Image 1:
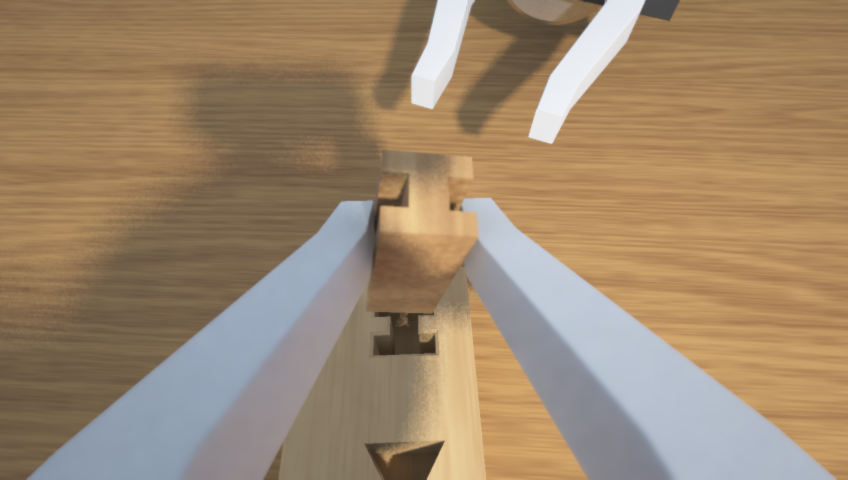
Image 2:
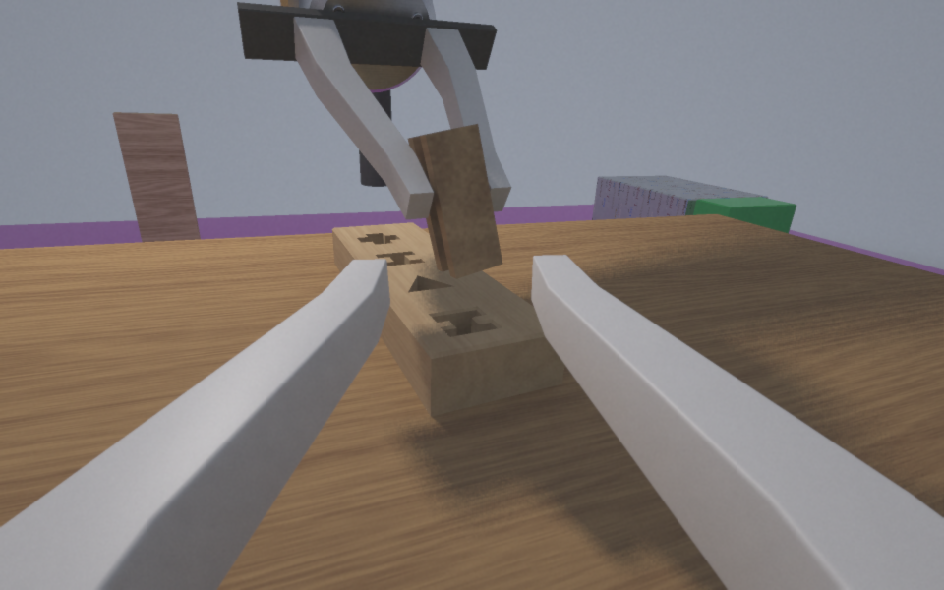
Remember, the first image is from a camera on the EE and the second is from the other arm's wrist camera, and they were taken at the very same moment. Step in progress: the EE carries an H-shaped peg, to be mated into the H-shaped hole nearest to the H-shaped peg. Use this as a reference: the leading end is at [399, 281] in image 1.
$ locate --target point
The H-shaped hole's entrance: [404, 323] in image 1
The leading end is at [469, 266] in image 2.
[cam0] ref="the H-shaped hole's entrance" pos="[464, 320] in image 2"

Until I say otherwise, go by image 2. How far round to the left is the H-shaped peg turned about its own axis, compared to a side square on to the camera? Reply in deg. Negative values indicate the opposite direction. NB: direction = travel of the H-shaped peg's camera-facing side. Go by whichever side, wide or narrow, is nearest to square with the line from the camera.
-22
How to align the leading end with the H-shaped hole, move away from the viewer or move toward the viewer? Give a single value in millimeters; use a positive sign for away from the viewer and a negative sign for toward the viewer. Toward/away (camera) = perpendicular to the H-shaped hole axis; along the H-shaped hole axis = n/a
2.6
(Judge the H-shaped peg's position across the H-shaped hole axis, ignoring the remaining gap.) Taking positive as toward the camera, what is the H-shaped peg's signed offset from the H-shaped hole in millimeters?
+2.6 mm
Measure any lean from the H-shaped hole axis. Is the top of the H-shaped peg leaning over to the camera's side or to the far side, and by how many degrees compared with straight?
To the far side, 2 degrees.
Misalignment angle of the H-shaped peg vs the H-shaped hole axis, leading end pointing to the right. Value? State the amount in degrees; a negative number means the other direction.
13
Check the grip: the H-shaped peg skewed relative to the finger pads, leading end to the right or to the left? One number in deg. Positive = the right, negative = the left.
9
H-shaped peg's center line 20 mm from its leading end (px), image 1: [409, 251]
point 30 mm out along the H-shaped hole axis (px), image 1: [396, 276]
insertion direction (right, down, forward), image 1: [0.02, 0.57, 0.82]
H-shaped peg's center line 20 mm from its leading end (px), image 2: [457, 211]
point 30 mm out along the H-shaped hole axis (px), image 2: [467, 244]
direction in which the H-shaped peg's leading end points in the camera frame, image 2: [0.19, 0.93, 0.33]
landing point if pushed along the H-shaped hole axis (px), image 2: [466, 323]
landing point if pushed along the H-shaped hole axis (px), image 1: [404, 315]
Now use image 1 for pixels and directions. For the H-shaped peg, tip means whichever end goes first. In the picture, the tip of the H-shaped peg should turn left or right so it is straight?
right
